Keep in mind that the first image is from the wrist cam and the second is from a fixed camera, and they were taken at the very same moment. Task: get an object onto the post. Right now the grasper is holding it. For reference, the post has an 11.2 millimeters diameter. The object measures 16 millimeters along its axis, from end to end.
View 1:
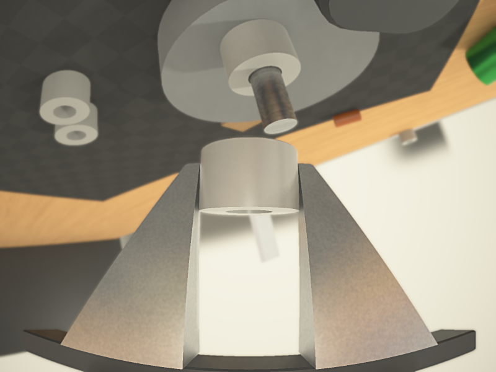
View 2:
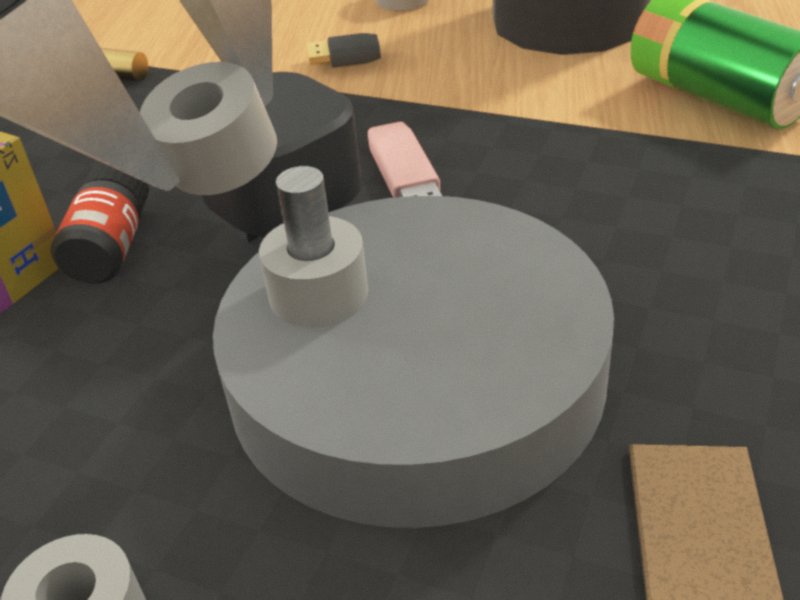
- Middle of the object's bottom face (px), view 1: (249, 153)
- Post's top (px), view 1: (280, 126)
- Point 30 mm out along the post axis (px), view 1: (306, 217)
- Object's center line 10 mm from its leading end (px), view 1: (249, 189)
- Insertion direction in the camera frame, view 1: [-0.23, -0.95, 0.20]
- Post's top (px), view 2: (299, 179)
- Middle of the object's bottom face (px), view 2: (222, 154)
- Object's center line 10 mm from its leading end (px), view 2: (206, 121)
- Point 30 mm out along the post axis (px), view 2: (279, 62)
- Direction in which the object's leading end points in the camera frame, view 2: [0.21, 0.60, 0.77]
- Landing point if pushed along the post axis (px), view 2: (230, 189)
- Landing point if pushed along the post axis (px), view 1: (241, 121)
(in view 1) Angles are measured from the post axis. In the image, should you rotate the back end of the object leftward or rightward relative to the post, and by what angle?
Rightward, 13.4°
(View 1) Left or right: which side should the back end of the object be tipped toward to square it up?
Right
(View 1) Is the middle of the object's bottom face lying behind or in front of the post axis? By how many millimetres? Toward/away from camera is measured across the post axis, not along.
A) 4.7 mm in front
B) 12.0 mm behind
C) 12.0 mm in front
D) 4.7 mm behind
C
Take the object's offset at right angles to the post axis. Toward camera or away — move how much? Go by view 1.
12.0 mm away from the camera.
